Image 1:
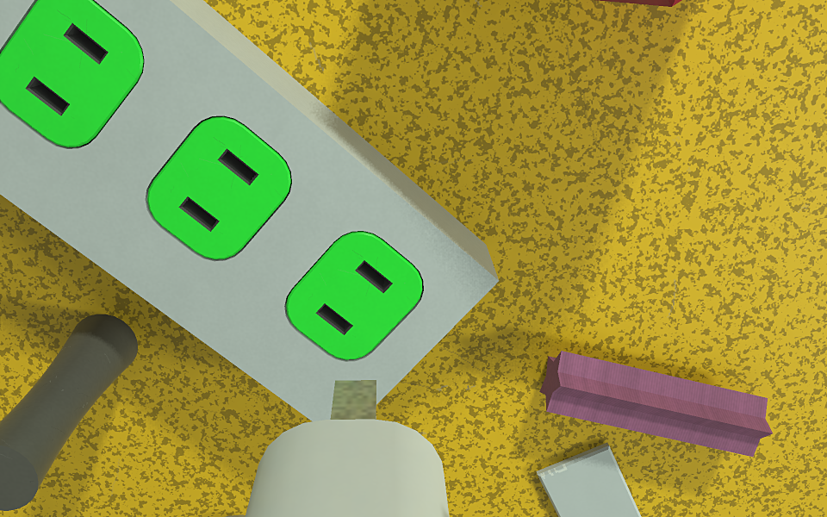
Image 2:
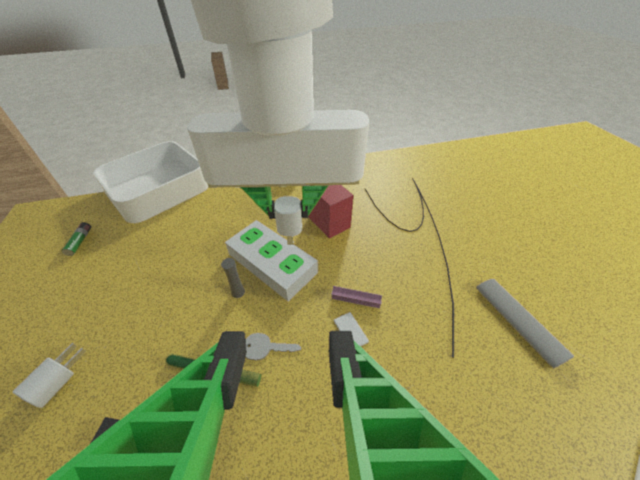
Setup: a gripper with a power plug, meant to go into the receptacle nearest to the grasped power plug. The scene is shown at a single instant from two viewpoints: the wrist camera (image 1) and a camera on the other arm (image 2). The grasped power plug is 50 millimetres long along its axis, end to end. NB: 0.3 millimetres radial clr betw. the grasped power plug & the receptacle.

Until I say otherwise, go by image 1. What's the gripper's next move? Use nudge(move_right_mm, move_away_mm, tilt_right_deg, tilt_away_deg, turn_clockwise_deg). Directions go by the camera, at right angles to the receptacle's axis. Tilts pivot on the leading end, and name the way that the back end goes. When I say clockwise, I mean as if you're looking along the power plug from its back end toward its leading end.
nudge(-2.7, -2.1, -1, 0, 41)
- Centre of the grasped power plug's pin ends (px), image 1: (356, 419)
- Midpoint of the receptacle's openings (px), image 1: (354, 298)
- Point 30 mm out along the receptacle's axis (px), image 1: (345, 367)
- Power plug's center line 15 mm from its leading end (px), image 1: (352, 478)
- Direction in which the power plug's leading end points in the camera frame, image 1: [-0.04, -0.35, 0.94]
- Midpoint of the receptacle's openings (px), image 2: (291, 263)
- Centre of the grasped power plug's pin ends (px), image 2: (290, 240)
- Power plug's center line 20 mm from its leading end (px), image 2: (289, 226)
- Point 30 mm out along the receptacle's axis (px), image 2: (289, 246)
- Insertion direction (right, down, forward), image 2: [0.02, 0.73, 0.69]
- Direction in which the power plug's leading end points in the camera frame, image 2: [0.01, 0.72, 0.69]
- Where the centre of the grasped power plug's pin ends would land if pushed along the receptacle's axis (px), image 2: (293, 265)
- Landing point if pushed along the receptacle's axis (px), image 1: (365, 309)
